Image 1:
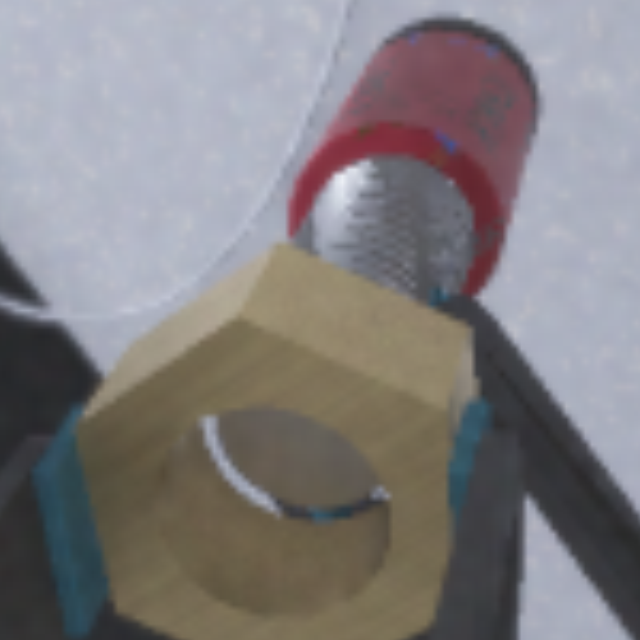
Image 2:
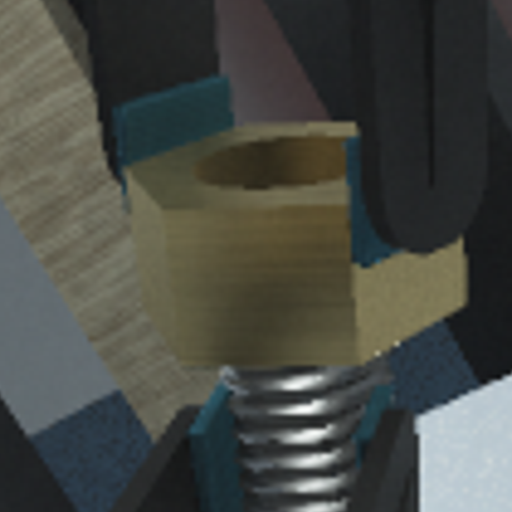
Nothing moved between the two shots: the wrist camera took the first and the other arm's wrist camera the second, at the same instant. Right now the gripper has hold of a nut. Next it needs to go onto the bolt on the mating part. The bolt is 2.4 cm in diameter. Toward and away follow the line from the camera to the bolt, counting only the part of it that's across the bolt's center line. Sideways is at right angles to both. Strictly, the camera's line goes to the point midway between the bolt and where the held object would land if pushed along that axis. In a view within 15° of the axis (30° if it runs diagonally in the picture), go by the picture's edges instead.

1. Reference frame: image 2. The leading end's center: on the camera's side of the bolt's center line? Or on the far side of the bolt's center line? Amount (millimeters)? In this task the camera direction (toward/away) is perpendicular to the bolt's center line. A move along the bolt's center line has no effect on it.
0 mm
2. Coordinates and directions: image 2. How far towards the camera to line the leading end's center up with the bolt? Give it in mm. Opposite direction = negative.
0
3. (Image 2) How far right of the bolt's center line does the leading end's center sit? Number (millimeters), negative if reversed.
0
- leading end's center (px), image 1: (309, 424)
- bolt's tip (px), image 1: (310, 423)
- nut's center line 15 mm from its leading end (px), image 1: (282, 490)
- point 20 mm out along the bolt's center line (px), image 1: (272, 512)
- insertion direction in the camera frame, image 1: [0.08, -0.47, 0.88]
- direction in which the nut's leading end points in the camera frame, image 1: [0.08, -0.47, 0.88]
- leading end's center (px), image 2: (300, 307)
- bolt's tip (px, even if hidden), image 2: (300, 311)
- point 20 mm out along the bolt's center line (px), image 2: (287, 167)
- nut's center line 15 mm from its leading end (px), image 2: (291, 200)
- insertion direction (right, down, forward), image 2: [0.02, 0.88, 0.47]
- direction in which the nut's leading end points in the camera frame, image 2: [0.02, 0.88, 0.47]
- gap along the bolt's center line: 1 mm
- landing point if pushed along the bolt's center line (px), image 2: (301, 311)
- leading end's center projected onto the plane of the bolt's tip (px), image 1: (310, 422)
